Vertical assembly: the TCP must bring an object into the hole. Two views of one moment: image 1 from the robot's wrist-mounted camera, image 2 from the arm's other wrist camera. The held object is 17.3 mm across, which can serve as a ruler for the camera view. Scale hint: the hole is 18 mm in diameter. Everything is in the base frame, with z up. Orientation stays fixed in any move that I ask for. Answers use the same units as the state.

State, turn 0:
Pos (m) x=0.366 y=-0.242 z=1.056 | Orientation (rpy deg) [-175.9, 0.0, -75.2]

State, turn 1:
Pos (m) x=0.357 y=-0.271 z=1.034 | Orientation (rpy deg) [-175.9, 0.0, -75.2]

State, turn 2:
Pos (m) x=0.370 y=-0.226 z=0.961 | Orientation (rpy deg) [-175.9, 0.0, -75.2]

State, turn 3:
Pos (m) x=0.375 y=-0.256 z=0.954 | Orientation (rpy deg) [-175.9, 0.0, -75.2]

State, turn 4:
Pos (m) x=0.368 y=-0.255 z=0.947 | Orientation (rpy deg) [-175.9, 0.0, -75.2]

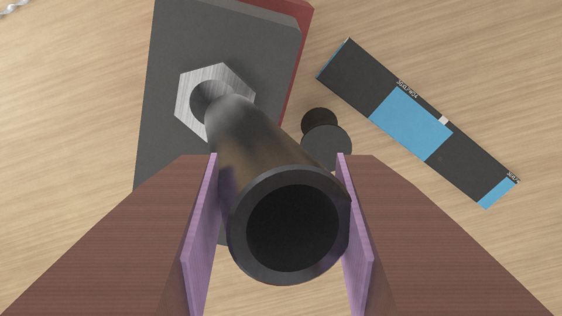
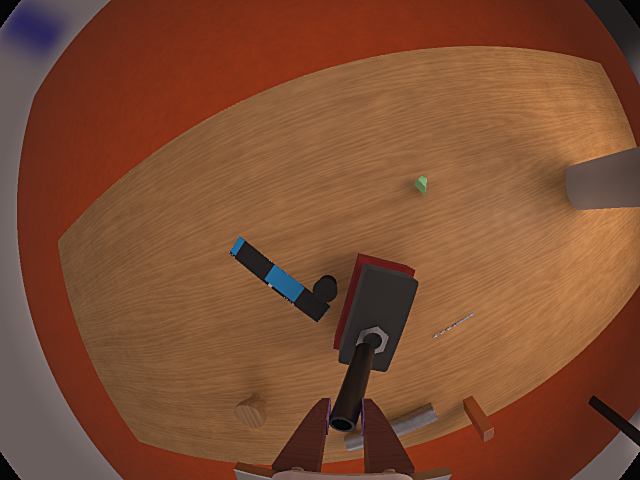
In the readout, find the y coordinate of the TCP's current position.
-0.255 m
